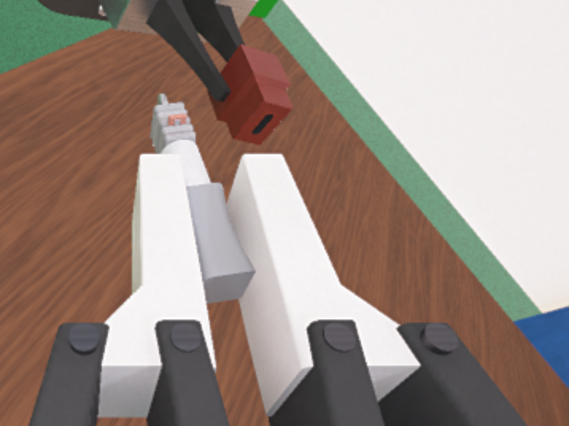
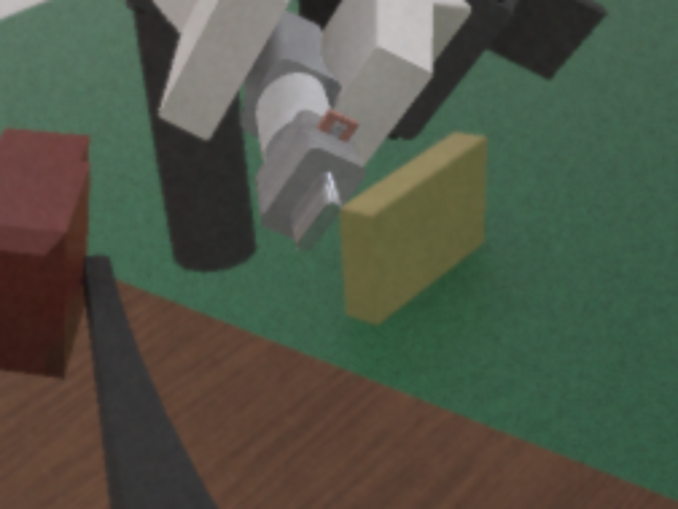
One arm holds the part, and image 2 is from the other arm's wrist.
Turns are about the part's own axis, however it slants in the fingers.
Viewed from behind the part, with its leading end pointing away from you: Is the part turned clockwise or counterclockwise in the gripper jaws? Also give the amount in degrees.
1° counterclockwise

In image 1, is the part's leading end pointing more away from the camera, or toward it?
away

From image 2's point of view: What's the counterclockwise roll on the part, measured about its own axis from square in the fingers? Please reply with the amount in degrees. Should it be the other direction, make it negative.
-1
